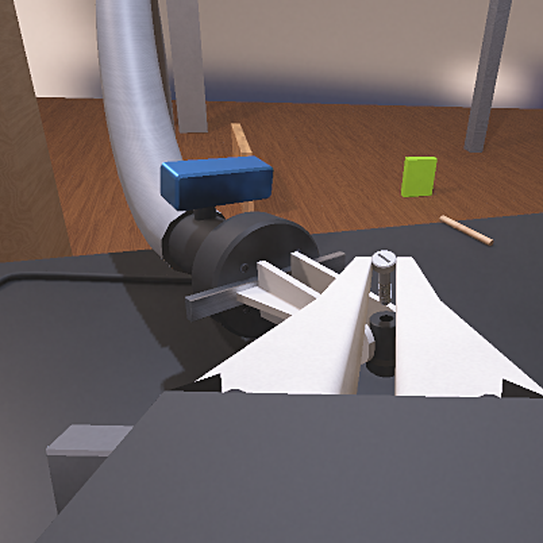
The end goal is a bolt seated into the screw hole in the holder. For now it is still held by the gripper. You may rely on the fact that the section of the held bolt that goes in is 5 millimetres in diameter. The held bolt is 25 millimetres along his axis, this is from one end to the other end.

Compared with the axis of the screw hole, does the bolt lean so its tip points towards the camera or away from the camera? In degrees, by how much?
24° away
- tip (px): (384, 301)
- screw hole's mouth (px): (386, 318)
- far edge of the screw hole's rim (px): (386, 314)
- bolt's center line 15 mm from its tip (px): (384, 275)
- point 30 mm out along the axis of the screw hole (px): (387, 251)
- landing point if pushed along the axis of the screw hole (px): (384, 321)
